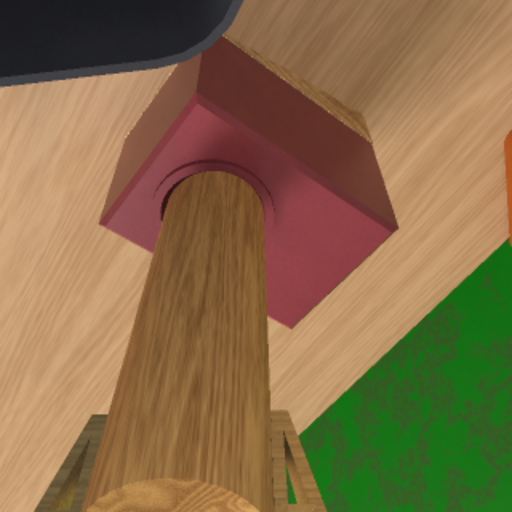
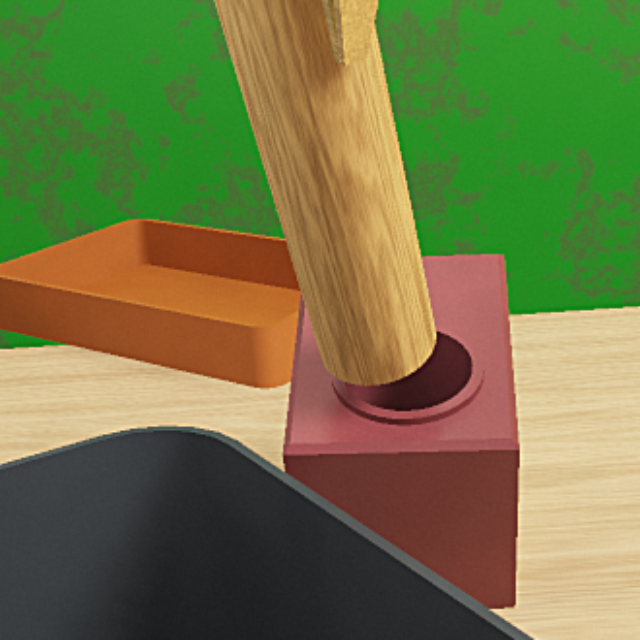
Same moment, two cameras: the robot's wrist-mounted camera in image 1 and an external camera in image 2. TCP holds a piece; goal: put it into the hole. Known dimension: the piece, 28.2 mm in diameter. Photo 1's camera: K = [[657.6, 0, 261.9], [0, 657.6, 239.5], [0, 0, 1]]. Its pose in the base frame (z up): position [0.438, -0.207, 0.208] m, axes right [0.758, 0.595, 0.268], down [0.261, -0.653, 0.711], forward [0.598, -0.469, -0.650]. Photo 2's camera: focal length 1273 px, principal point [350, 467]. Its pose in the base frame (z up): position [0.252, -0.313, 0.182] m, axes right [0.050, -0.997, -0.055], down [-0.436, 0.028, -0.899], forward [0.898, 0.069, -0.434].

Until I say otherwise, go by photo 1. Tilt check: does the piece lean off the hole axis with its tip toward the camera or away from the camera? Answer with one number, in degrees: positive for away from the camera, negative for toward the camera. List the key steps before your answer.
Tip at [215, 216]
50 mm back along its center line: [203, 313]
If it were straight, that would be at [206, 340]
The difference has a component of 24.7 px toward the camera
At about 3.25 px/mm, that's 24.7 / 3.25 = 7.6 mm
Its tail end leans asin(7.6 / 50) = 9° that way, so its tip points away from the camera
So: 9

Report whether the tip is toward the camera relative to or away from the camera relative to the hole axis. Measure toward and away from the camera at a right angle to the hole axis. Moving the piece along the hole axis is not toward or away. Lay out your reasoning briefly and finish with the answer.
Photo 1: tip at [215, 216], hole at [212, 216]
Photo 2: tip at [377, 342], hole at [407, 367]
Let g be the gap along the axis, d the offset away from photo 1's camera, and s the offset to the right in photo 1
s ≈ 0.6 mm
In photo 1 it looks 0.0 mm out along the axis: 0.56 g + 0.83 d = 0.0
In photo 2 it looks -6.7 mm across the axis (right is positive): 0.88 d - 0.48 s = -6.7
Solving: g = 10.8 mm, d = -7.3 mm
So: Toward
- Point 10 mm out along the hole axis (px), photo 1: [211, 235]
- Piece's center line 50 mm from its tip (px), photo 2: [335, 173]
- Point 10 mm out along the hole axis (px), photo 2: [405, 335]
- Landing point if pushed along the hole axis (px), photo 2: [380, 377]
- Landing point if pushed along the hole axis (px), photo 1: [216, 196]

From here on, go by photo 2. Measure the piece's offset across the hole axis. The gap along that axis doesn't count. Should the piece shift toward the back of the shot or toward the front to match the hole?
Toward the back

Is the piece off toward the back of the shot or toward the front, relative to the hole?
Toward the front
